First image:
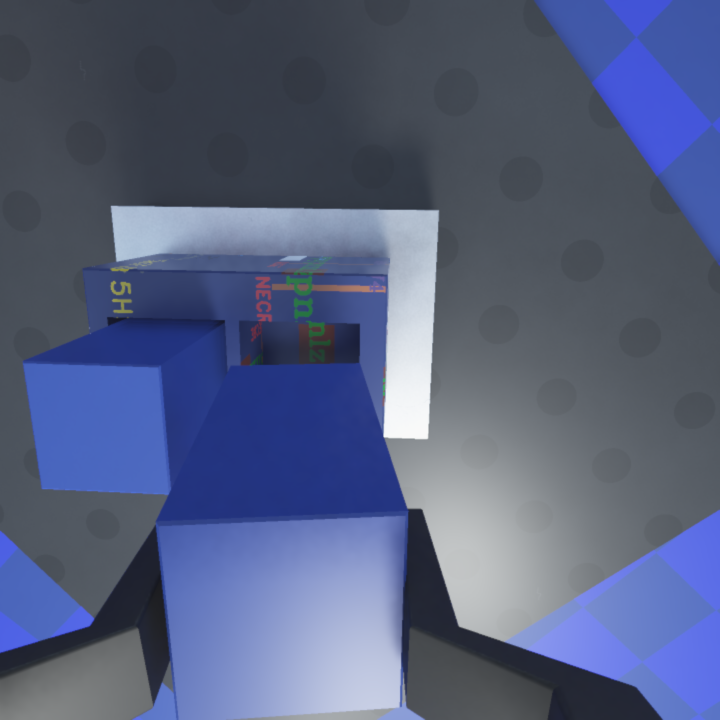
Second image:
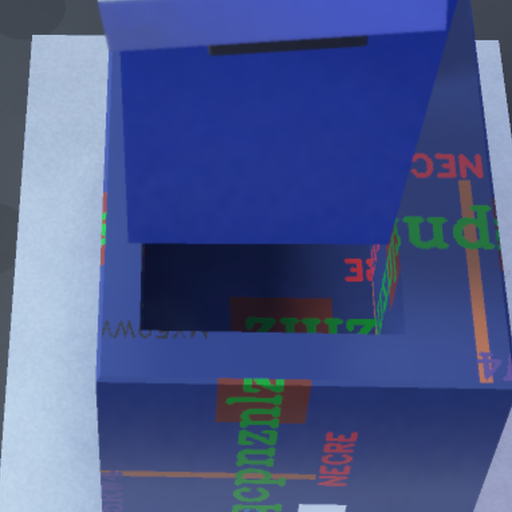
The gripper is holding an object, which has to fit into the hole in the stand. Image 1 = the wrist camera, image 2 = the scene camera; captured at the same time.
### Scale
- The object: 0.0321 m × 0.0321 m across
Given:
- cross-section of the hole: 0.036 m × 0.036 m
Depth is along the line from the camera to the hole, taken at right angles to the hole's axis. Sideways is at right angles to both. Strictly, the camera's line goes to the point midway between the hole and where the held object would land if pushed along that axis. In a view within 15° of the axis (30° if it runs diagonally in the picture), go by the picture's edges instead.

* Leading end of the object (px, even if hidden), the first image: (297, 423)
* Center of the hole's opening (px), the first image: (299, 380)
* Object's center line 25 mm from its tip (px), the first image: (295, 467)
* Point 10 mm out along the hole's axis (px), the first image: (294, 390)
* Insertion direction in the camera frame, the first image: [0.07, -0.26, 0.96]
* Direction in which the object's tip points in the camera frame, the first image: [-0.08, -0.27, 0.96]
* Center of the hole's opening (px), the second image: (269, 222)
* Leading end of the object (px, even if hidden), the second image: (255, 131)
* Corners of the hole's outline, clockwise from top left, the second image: (144, 119), (388, 123), (405, 334), (139, 330)
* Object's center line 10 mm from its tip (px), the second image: (259, 92)
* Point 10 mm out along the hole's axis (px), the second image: (273, 181)
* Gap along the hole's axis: 26.3 mm
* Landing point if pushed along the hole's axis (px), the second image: (245, 243)
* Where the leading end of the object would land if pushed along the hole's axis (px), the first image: (312, 391)
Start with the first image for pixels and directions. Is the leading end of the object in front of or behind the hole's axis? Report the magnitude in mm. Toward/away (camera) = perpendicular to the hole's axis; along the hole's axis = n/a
Behind, 1.4 mm
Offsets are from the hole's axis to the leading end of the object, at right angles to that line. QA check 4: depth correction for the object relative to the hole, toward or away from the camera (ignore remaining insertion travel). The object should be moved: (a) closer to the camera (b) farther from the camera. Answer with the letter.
a
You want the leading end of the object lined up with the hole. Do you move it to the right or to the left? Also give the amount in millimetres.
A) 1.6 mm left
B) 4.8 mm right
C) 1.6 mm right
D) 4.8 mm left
D
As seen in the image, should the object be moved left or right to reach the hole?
Left
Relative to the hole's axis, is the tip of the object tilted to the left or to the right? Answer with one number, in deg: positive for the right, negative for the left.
-8
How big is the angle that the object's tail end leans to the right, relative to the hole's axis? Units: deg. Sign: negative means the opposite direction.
8
